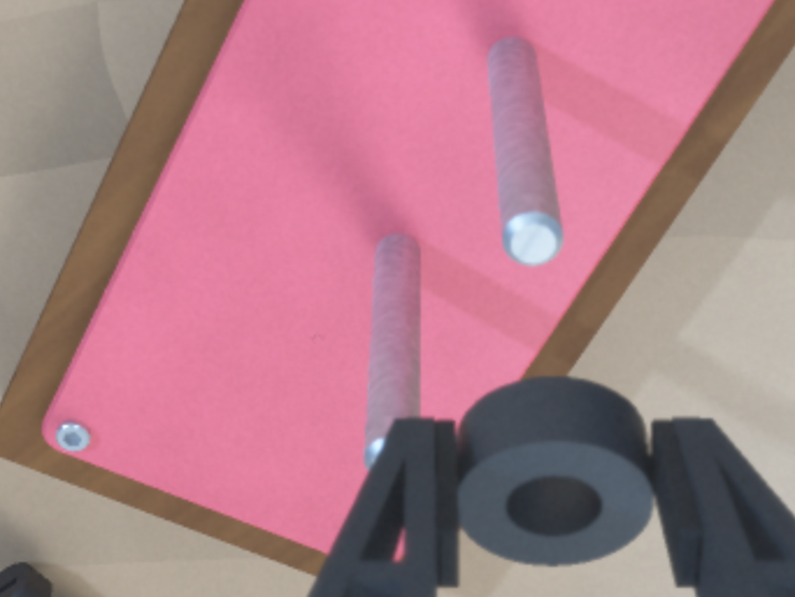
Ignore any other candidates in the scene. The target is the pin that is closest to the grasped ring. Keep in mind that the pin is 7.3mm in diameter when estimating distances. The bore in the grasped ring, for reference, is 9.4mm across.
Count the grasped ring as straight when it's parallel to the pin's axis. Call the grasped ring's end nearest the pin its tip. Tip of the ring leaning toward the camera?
Yes

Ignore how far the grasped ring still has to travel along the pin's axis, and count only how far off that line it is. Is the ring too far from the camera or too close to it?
Too far from the camera, by 4.7 mm.

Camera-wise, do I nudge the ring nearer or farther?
nearer

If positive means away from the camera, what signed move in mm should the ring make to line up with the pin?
-4.7 mm

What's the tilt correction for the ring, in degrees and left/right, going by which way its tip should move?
2.9° left

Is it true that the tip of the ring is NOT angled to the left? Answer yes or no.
yes
